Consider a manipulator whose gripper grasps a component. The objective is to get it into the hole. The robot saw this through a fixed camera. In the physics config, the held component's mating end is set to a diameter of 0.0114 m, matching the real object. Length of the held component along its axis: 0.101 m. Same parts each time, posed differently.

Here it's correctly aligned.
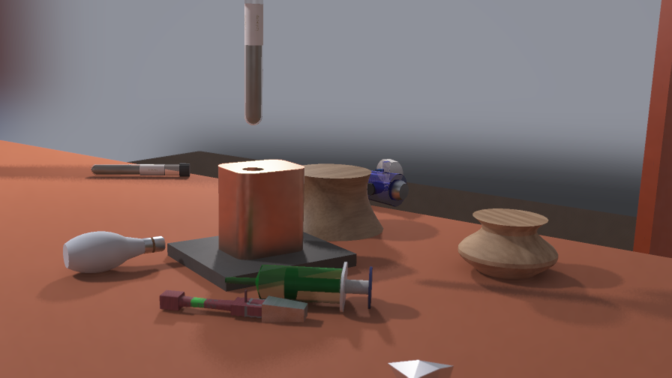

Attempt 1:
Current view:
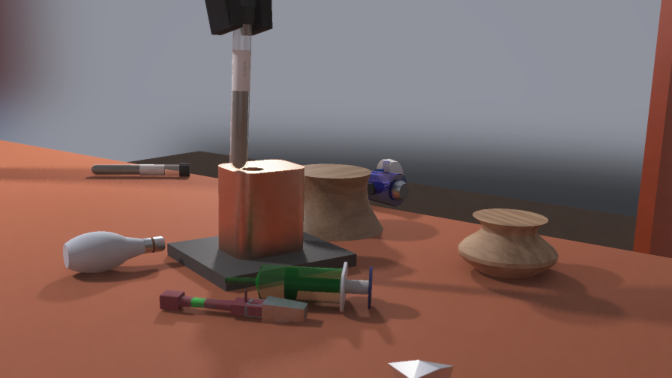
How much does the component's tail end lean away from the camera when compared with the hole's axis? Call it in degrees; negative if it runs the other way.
1.8
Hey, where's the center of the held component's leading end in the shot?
(238, 169)

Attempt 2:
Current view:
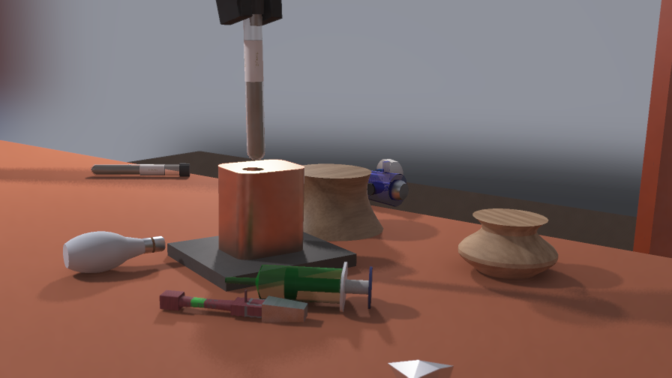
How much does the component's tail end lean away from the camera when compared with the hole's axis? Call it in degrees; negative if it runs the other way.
-1.2
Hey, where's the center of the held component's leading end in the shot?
(256, 160)

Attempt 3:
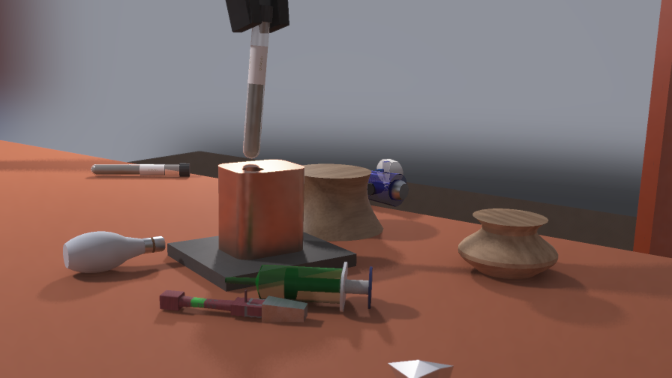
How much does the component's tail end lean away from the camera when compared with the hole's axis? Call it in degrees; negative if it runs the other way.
2.5
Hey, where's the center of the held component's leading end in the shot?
(250, 158)

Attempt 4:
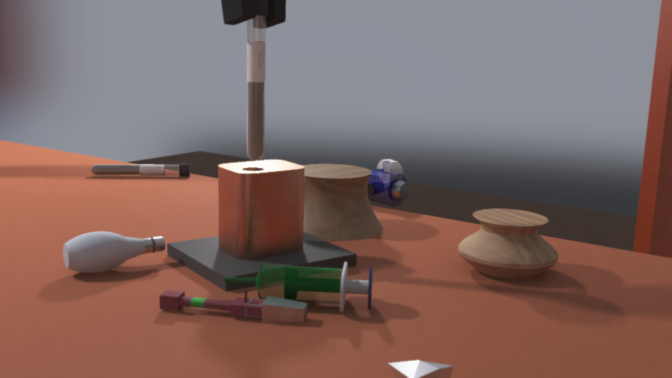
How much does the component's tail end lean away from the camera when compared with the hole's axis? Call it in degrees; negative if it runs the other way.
0.0
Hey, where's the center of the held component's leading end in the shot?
(255, 159)

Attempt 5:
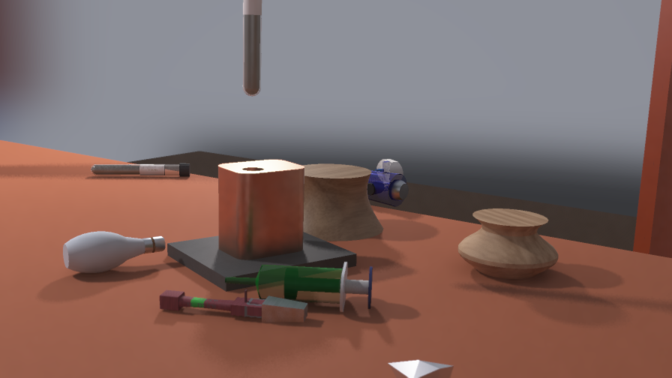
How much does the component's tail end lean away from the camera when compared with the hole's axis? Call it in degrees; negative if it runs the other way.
0.0
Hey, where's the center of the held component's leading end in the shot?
(251, 96)

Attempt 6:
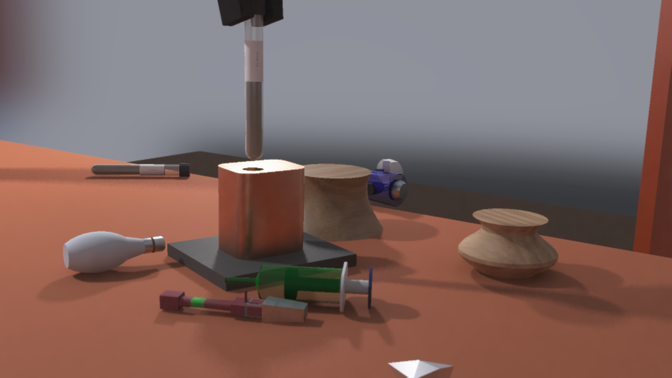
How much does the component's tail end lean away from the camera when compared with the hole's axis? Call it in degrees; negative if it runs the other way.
0.9
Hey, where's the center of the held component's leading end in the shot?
(254, 159)

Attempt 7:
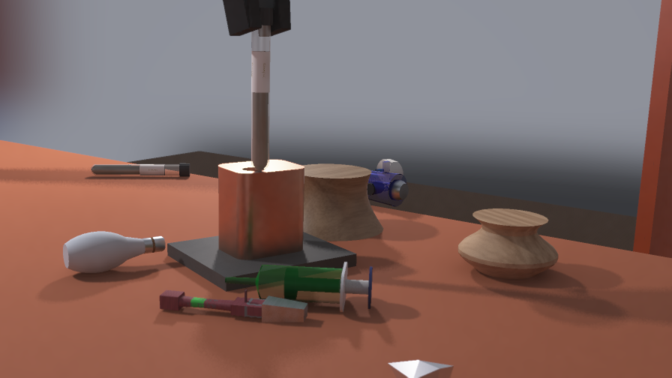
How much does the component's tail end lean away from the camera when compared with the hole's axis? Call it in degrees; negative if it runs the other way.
0.0
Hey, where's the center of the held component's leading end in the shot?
(260, 170)
